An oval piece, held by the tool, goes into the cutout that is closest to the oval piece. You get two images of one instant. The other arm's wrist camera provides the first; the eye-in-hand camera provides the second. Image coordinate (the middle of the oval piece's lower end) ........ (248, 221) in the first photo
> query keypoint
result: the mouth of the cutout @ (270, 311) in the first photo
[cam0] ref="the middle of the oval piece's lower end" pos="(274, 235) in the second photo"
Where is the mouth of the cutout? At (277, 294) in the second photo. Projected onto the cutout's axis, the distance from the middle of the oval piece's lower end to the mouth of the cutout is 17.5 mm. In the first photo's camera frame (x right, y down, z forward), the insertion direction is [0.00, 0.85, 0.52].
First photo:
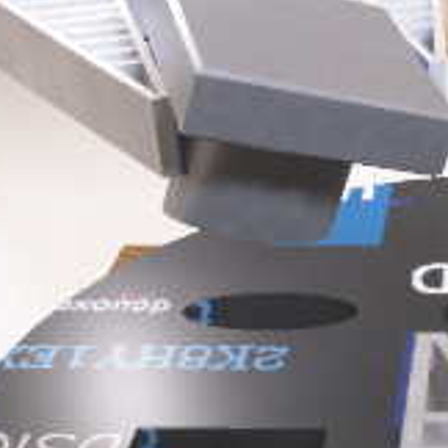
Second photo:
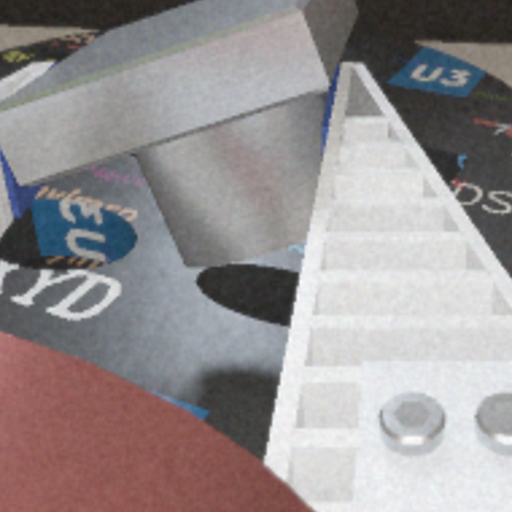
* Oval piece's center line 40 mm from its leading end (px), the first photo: (304, 35)
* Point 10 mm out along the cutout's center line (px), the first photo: (265, 267)
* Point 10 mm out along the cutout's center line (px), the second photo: (274, 250)
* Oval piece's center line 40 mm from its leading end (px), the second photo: (185, 22)
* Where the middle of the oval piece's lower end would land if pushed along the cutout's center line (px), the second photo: (280, 315)
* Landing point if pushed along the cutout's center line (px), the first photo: (256, 299)

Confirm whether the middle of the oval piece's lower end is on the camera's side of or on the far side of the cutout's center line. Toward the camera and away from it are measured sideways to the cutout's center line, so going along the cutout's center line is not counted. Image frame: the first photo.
Far side

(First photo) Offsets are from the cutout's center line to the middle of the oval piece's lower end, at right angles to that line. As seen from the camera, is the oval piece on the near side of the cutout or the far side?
far

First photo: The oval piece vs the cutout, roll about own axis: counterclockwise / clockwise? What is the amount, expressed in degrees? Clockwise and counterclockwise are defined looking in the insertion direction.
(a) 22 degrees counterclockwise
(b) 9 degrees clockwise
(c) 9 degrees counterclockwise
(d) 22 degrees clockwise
a

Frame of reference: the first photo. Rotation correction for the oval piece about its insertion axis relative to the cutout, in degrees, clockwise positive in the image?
+22

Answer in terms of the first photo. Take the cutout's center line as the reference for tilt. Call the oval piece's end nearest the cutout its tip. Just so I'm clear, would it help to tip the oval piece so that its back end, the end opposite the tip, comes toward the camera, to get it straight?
No

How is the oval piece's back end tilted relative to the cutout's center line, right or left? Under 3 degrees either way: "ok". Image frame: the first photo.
Right

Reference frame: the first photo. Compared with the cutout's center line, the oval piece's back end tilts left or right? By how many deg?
Right, 20 degrees
